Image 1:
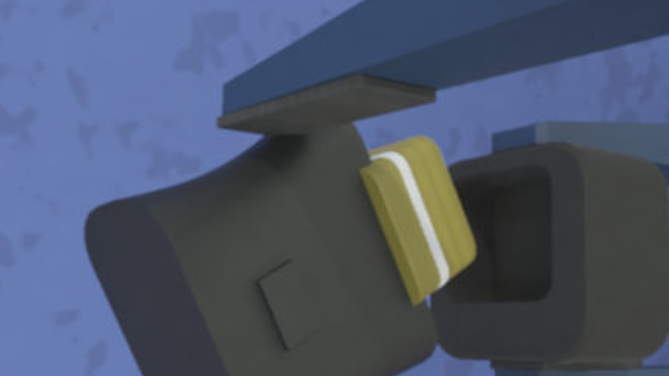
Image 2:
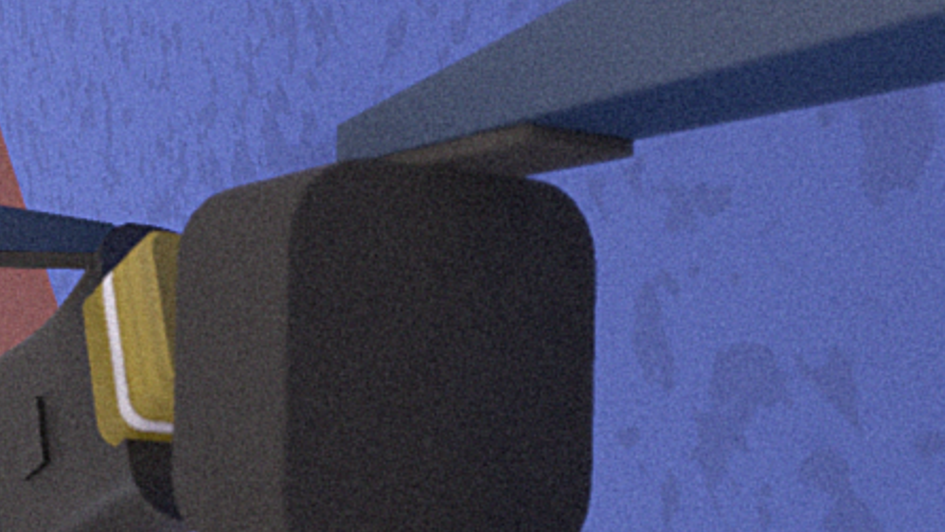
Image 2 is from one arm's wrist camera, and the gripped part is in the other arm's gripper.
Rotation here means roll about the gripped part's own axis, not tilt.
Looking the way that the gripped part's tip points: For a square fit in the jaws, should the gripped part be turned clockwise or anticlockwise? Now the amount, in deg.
clockwise, 8°

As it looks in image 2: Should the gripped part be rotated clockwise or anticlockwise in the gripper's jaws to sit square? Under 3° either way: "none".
anticlockwise
